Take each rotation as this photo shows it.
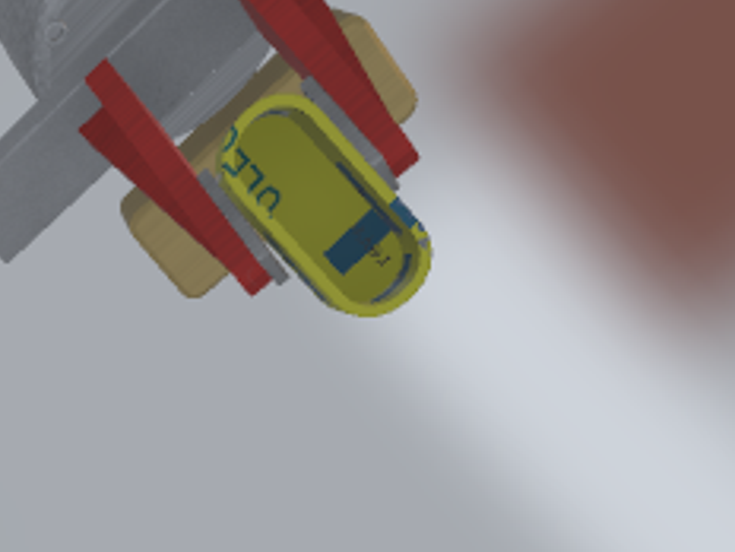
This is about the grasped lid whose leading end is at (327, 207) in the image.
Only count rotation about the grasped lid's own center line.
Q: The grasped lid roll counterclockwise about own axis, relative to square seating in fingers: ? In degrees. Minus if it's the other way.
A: 4
